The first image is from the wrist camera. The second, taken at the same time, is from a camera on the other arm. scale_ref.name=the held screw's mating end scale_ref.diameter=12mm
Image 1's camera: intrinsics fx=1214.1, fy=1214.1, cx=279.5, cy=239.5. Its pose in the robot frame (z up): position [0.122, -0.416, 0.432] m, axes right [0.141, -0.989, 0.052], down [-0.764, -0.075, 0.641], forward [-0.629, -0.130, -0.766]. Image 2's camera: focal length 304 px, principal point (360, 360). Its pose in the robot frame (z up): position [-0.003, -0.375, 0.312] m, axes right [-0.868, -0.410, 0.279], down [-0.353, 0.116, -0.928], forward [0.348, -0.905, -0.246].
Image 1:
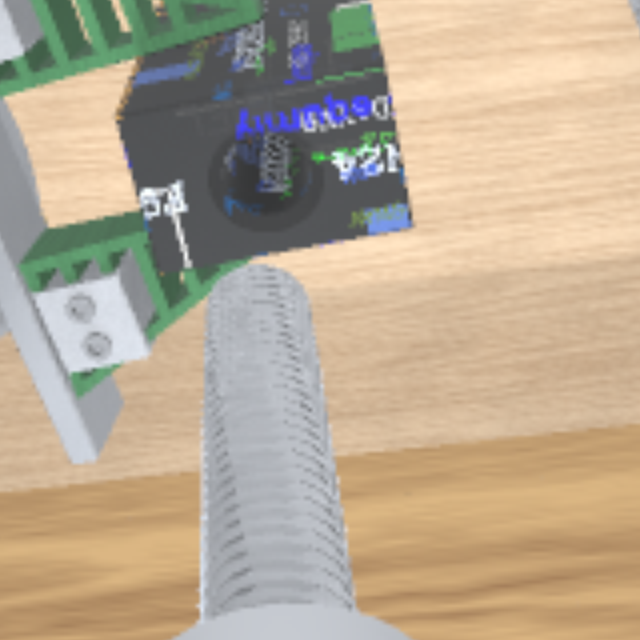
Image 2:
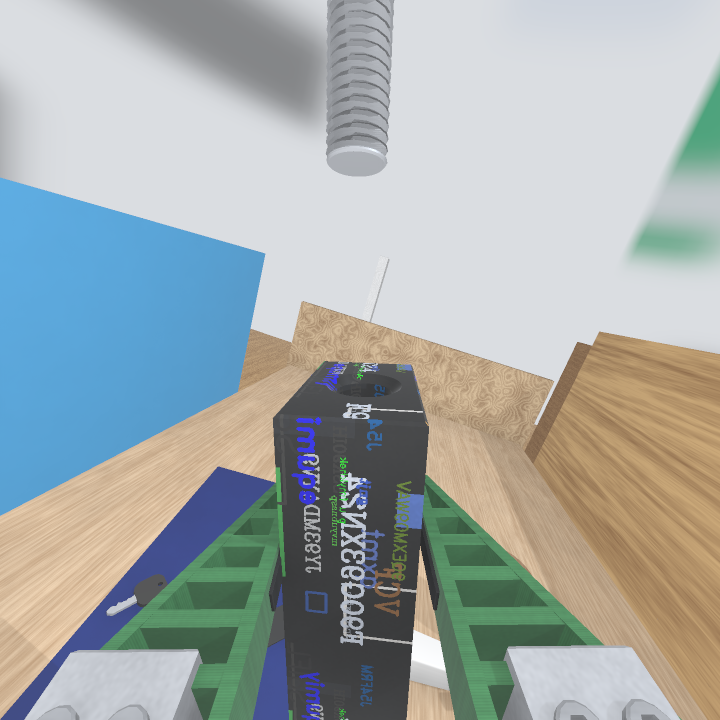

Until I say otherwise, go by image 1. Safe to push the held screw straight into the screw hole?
Not yet. Swing the held screw's rear end 3 deg to the left, pivoting on its tip. Shift the held screw 0.0024 m further from the camera. Then guide it straight in.

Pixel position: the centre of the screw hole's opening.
(266, 180)

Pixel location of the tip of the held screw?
(257, 309)

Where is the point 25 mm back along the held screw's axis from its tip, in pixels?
(266, 435)

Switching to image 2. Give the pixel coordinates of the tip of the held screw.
(356, 165)

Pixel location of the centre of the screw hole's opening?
(364, 383)

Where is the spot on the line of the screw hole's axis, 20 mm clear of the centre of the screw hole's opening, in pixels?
(366, 292)

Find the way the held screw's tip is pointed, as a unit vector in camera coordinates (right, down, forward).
[-0.03, 0.98, 0.18]

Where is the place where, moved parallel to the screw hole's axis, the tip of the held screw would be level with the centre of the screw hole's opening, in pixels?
(353, 382)

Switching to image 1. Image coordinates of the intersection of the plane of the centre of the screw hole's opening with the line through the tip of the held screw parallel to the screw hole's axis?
(265, 164)
